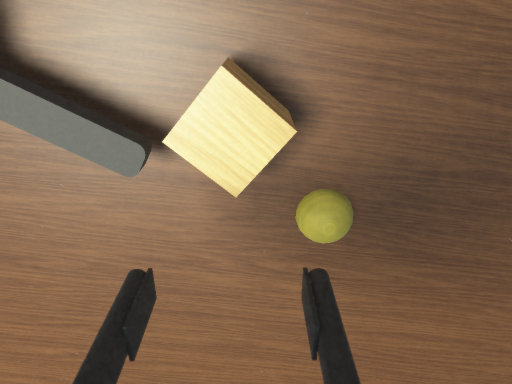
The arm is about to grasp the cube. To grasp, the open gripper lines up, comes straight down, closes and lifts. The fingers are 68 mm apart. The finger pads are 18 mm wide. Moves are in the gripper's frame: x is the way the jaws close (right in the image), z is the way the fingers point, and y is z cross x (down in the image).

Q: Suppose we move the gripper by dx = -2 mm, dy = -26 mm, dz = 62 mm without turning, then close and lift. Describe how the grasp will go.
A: It slips out as the fingers close.

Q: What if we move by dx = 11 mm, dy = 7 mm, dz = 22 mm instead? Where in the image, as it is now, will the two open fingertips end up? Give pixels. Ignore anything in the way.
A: [188, 265] and [318, 265]

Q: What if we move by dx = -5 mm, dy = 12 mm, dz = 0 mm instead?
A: [146, 303] and [289, 303]

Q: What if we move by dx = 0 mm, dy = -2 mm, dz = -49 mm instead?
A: [117, 373] and [319, 372]
